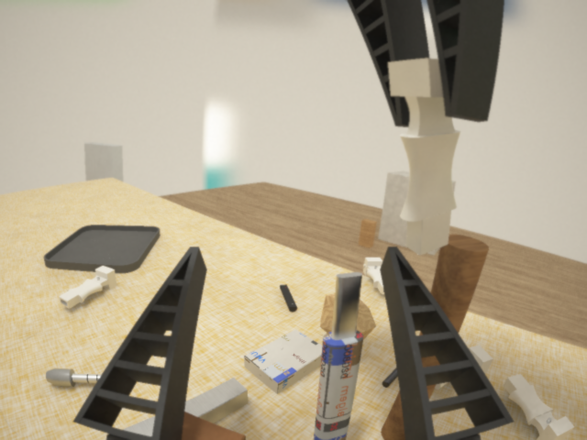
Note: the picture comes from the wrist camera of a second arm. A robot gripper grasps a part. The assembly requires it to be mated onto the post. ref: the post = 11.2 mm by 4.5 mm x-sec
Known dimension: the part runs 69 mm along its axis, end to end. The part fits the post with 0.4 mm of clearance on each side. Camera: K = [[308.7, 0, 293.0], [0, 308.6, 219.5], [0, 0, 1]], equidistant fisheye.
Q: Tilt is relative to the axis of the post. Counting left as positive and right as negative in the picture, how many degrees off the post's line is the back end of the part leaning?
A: 3.2°
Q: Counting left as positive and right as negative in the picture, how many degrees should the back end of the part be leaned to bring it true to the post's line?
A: -3.2°
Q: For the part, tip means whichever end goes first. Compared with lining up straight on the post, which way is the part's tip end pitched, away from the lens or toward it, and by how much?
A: Away from the lens, 16.2°
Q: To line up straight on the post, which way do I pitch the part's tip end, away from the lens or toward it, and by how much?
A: Toward the lens, 16.2°
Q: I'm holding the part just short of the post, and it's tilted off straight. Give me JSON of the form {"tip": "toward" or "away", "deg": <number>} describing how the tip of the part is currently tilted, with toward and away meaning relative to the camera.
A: {"tip": "away", "deg": 16.2}
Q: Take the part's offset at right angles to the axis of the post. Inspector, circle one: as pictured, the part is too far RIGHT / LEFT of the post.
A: Right
